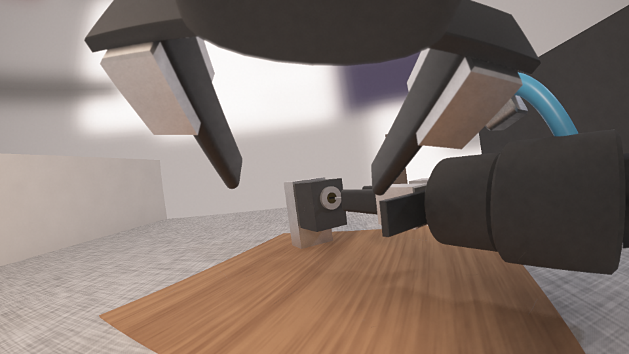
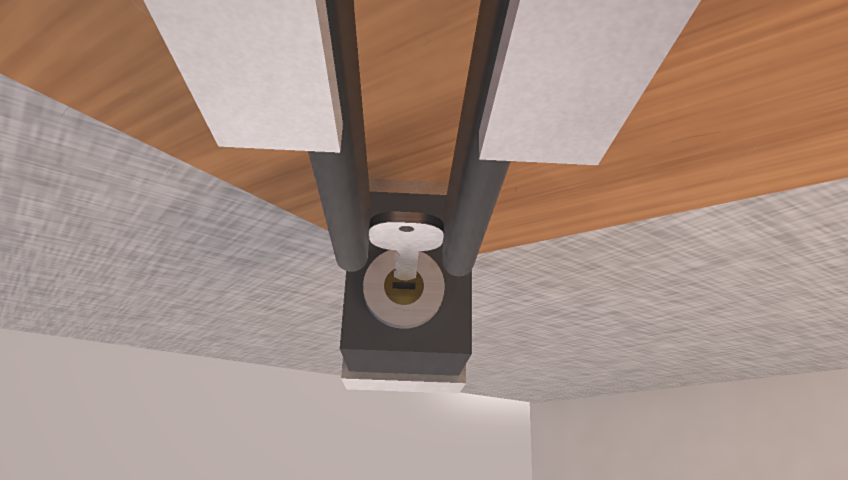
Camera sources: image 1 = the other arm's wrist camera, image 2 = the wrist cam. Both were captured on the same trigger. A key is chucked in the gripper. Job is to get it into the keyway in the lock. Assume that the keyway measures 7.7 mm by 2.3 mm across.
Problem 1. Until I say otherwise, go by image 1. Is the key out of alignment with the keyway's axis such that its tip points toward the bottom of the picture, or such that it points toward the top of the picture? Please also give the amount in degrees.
0 deg
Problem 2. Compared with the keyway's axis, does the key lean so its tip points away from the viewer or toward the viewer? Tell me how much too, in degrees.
0 deg
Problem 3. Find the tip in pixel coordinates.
(335, 198)
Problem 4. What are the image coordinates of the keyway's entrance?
(331, 197)
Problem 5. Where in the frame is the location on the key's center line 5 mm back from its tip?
(338, 198)
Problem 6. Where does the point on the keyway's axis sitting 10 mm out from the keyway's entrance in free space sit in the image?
(336, 198)
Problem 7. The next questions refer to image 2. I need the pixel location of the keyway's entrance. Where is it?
(403, 285)
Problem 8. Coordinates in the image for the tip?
(404, 277)
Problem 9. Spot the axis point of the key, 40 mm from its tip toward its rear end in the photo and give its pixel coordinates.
(406, 227)
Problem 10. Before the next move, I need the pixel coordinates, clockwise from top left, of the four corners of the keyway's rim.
(392, 281), (415, 282), (415, 289), (392, 288)
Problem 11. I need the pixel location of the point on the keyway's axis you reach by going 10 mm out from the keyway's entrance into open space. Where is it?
(404, 276)
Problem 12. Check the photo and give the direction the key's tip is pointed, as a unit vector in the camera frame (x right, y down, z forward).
[-0.04, 0.37, 0.93]
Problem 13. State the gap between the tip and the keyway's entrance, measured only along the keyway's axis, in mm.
8 mm
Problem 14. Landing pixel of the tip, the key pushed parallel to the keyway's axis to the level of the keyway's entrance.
(403, 285)
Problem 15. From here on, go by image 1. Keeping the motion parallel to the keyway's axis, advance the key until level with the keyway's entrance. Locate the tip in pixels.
(331, 198)
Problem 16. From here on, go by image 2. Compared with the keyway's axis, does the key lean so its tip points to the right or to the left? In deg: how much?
0 deg
